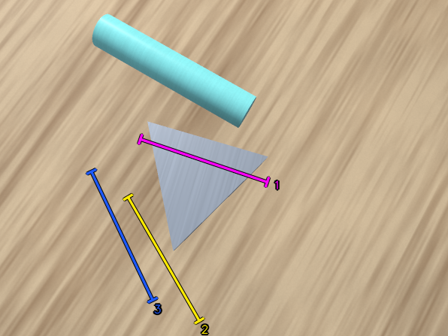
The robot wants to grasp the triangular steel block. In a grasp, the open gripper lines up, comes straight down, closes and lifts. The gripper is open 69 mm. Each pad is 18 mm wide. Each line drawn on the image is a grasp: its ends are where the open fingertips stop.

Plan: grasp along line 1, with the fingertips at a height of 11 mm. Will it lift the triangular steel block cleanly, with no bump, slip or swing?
Yes
